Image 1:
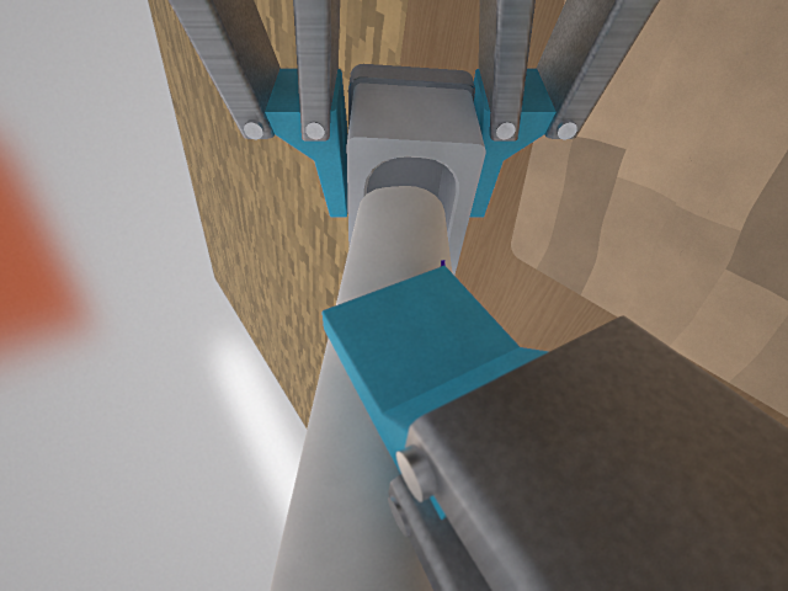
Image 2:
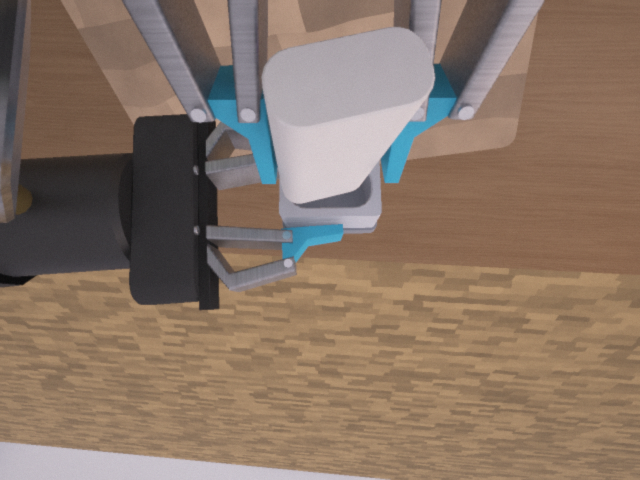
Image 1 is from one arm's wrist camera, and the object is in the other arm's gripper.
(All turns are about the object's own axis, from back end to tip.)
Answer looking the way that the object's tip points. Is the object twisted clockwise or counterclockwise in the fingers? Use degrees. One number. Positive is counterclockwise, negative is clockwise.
+14.0
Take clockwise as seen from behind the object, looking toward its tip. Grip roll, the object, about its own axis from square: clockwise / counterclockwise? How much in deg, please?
14.0° counterclockwise
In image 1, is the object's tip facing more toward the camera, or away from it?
away
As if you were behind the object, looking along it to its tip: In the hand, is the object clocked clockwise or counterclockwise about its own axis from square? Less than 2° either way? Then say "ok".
counterclockwise
